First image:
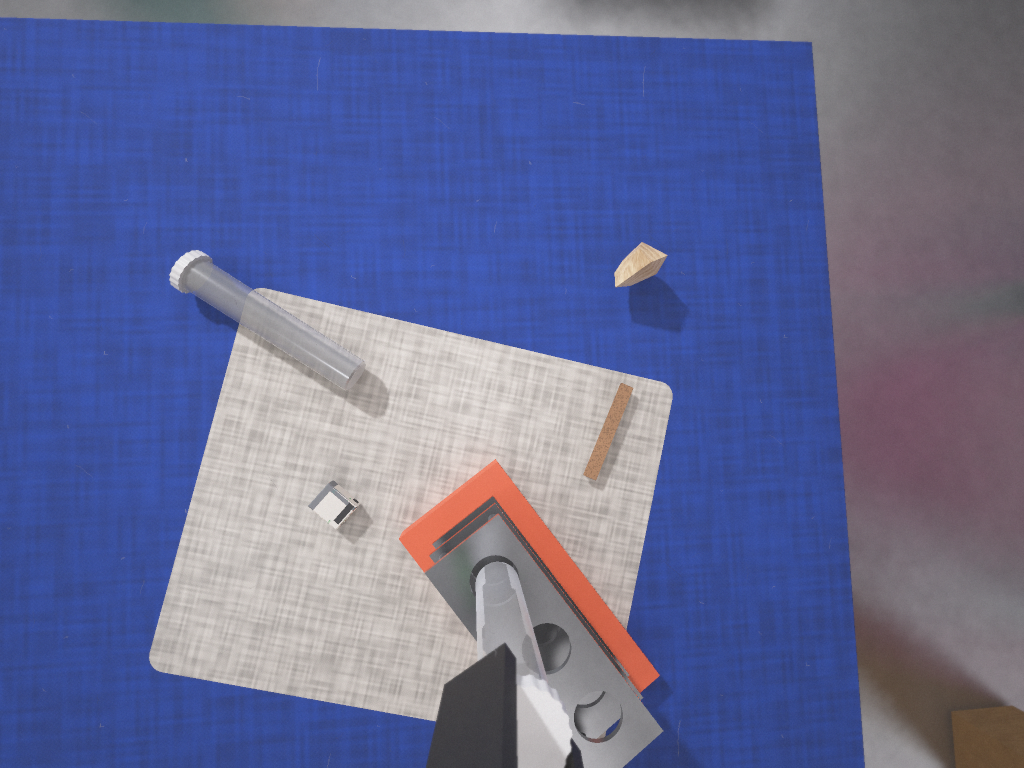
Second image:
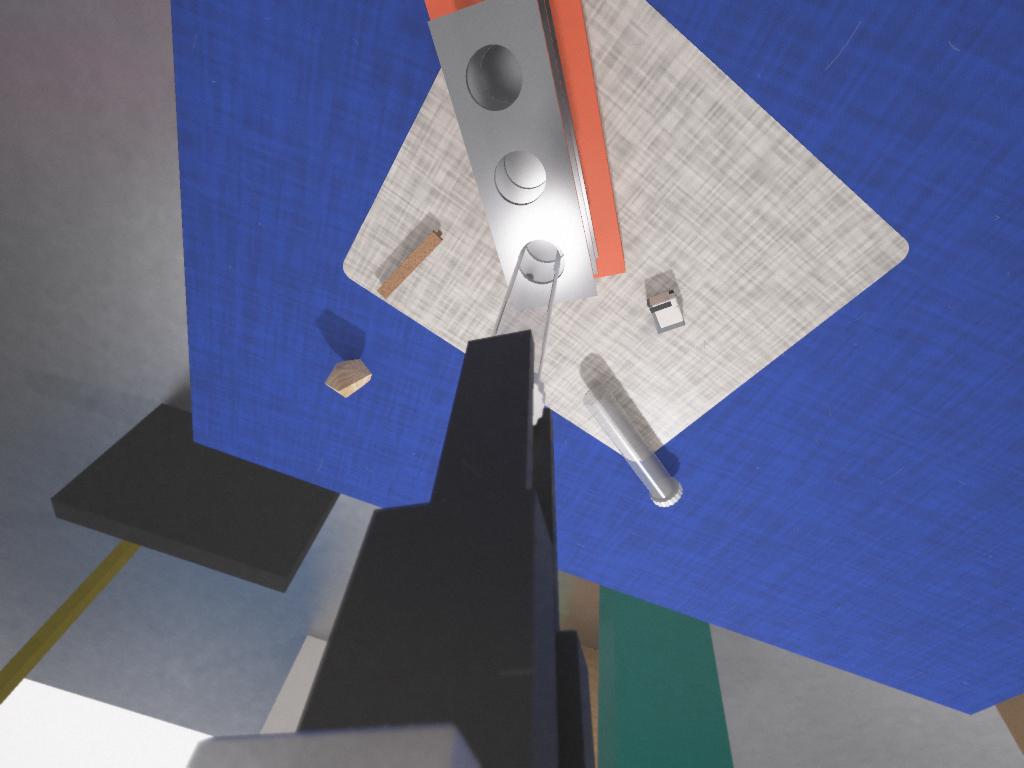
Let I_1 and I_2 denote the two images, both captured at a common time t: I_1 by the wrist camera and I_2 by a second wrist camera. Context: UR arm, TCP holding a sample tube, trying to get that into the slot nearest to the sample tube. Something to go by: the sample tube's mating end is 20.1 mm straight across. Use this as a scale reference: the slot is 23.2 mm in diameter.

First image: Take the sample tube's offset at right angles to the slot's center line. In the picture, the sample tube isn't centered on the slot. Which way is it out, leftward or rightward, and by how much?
Rightward, 1.0 mm
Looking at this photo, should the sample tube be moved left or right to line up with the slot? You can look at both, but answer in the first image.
It should be moved left.
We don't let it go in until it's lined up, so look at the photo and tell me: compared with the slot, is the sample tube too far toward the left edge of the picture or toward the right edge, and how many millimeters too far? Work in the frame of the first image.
Toward the right edge, 1.0 mm
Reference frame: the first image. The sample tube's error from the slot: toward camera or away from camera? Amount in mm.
Away from camera, 1.3 mm.
